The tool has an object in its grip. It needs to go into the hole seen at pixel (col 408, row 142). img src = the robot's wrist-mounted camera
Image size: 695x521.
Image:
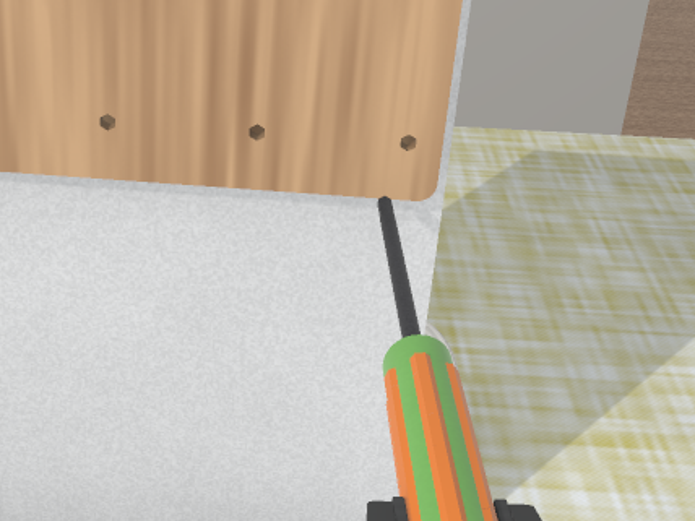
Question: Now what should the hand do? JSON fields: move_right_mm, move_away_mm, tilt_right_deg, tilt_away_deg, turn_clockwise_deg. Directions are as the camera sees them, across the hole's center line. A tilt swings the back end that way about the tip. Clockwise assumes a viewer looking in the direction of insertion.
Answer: {"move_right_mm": 5.7, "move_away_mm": -12.3, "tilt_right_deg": -3, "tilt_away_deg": 4, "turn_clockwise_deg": 2}
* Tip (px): [384, 202]
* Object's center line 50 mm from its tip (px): [404, 302]
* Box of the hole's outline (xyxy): [400, 134, 416, 150]
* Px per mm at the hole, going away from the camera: 4.7
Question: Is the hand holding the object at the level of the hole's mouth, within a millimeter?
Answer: Yes
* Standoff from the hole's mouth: 0 mm
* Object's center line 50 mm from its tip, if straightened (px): [389, 320]
